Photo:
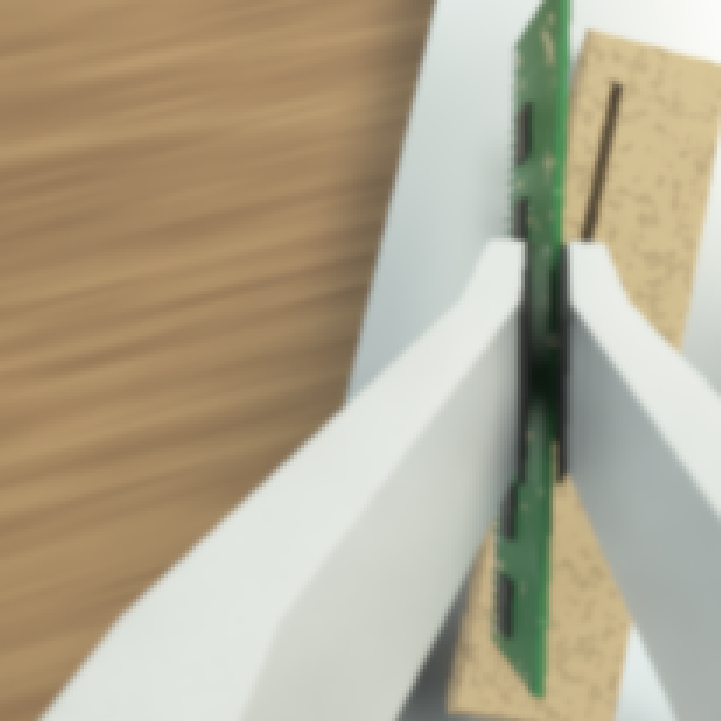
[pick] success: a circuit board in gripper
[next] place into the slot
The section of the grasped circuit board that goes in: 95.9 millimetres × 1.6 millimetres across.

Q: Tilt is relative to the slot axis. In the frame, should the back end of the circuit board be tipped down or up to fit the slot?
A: up
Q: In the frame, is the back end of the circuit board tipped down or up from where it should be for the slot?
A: down
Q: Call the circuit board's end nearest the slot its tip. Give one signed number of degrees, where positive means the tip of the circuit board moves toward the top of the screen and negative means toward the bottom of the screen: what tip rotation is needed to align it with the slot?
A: -4
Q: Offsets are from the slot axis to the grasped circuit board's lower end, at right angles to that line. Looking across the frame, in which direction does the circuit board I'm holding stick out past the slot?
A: To the left.
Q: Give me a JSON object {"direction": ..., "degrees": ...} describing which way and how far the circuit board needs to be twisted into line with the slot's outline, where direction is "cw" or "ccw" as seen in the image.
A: {"direction": "cw", "degrees": 10}
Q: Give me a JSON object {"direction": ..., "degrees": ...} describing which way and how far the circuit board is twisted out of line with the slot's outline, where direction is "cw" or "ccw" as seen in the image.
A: {"direction": "ccw", "degrees": 10}
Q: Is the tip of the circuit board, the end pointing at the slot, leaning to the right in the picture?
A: No
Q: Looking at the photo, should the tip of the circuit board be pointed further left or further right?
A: It should be pointed further right.
